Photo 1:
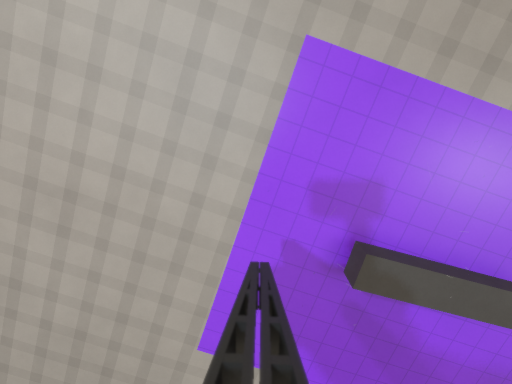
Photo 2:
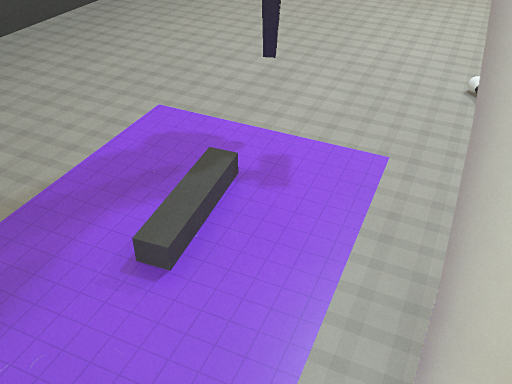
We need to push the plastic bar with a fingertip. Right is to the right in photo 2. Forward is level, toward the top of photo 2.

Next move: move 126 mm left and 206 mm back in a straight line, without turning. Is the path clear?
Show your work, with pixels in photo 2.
Path of the gripper's tip: (269, 55) to (117, 148)
Height above the table: 103 mm to 103 mm
Nothing is in the way.
Answer: Yes.
